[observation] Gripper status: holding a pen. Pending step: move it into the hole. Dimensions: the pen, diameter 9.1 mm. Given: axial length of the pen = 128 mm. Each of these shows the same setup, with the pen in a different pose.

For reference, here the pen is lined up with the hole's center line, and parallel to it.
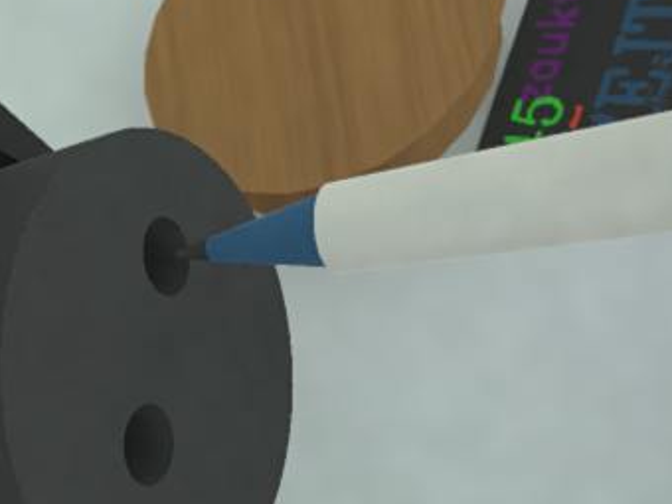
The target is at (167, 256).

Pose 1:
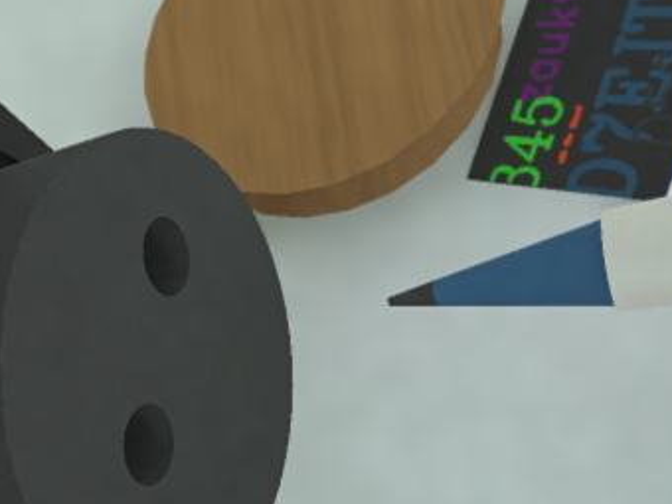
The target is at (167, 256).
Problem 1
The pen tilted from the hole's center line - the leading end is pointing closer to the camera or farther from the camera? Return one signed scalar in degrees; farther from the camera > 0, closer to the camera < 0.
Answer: -2

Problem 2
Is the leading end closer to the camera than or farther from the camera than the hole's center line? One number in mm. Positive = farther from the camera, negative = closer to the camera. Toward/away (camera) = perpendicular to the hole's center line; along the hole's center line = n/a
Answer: 5.4

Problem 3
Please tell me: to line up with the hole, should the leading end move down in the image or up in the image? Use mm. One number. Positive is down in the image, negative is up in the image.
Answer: -8.1
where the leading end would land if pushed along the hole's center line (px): (198, 319)
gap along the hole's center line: 23.3 mm

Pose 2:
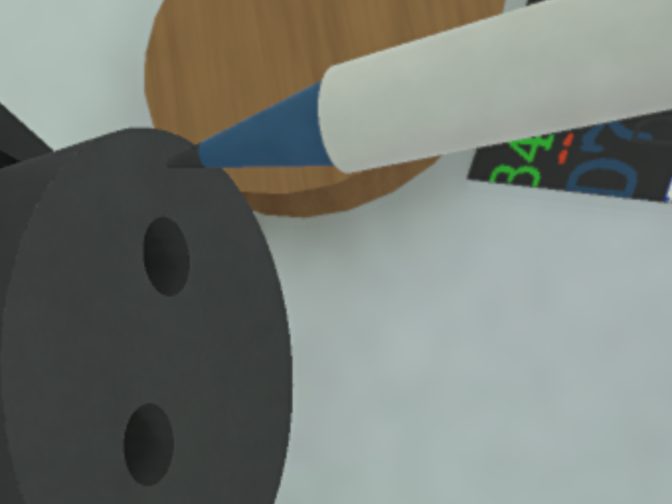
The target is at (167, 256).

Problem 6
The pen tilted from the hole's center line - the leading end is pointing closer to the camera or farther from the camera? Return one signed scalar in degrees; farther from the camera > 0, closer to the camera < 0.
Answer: 2

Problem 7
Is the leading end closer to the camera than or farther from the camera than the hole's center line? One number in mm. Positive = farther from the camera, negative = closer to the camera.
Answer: -6.1

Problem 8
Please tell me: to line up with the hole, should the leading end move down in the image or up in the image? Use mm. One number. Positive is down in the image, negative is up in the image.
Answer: 10.0
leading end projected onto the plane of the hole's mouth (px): (120, 176)
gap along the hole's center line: 6.6 mm
